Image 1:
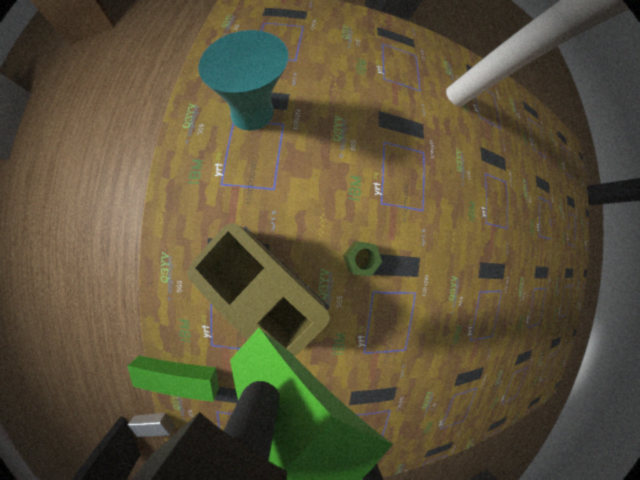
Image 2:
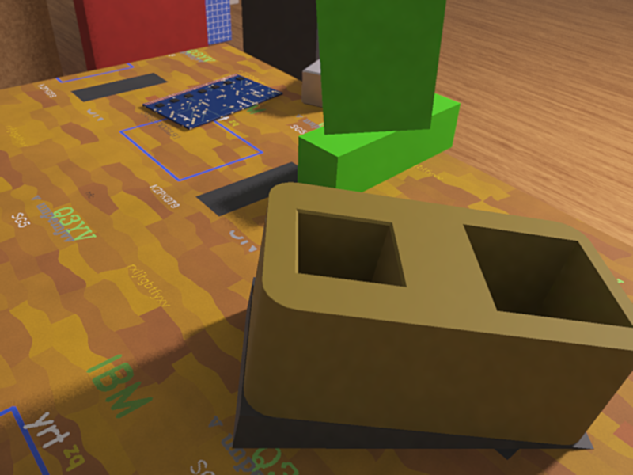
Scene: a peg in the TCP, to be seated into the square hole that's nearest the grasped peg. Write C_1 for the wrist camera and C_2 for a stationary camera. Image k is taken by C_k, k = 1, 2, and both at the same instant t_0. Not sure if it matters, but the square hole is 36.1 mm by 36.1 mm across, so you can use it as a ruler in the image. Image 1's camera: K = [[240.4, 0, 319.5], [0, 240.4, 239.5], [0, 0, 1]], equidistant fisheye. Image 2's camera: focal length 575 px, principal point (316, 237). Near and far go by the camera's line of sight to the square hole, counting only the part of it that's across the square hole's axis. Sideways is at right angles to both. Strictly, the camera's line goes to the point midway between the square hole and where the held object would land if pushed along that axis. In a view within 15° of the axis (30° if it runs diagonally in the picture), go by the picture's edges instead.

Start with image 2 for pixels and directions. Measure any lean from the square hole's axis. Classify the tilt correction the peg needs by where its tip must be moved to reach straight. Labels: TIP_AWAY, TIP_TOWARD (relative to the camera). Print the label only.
TIP_TOWARD
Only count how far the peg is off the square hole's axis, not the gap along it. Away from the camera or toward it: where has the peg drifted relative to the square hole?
Away from it
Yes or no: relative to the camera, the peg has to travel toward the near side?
Yes
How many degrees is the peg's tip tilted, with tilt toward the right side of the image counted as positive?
10°
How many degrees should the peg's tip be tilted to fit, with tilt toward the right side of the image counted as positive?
-10°
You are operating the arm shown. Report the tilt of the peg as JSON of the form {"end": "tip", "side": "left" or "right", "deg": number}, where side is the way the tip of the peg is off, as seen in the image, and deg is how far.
{"end": "tip", "side": "right", "deg": 10}
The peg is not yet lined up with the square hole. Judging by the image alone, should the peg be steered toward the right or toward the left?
Toward the right
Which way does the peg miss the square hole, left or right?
left
